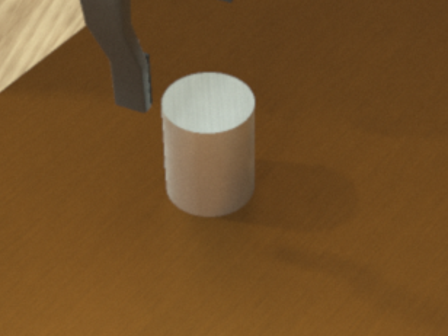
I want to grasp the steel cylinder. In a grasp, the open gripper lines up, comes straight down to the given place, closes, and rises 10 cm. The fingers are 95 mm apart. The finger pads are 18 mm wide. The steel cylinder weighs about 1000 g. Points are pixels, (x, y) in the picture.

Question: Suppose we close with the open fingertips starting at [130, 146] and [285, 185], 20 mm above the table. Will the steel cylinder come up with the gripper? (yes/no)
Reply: yes
